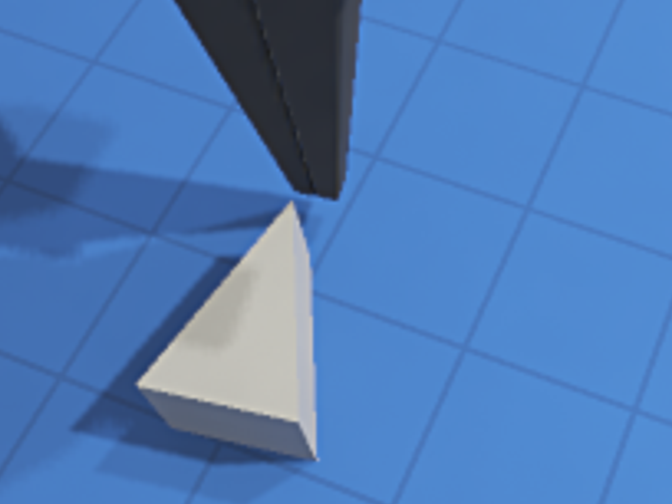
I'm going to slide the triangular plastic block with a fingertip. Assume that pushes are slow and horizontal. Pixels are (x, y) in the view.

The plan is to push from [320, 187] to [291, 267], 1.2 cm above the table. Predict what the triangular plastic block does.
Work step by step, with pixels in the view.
In the view, it goes mostly down.
The center of mass is at [256, 356]. Projected to the push's height, it's at [258, 360].
The push's line passes through the center of mass.
Pushing down, through the center of mass, slides it with almost no turn.
Answer: It slides along with almost no turn.
